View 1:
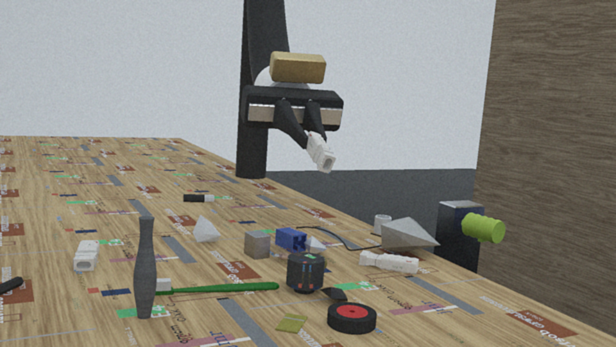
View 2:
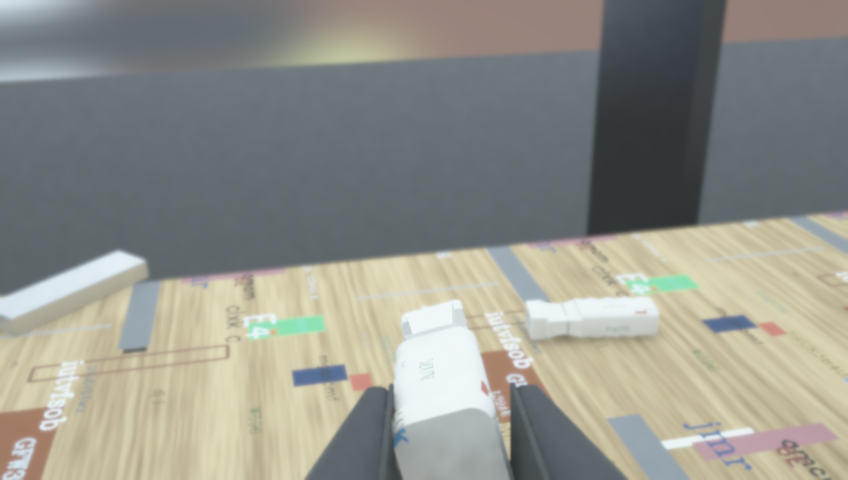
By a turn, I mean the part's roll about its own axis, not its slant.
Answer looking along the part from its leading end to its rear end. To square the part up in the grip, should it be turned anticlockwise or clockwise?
Anticlockwise
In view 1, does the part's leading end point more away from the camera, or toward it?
Toward
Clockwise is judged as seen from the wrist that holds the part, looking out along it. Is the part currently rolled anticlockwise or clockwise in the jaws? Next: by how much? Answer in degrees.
14.8° anticlockwise
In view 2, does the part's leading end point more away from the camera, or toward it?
Away
